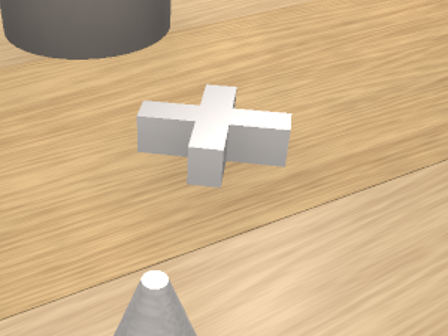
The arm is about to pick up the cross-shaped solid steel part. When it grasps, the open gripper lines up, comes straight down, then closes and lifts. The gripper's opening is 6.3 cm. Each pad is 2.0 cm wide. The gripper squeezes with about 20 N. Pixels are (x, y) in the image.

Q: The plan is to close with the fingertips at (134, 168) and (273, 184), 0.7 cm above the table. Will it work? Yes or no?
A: Yes
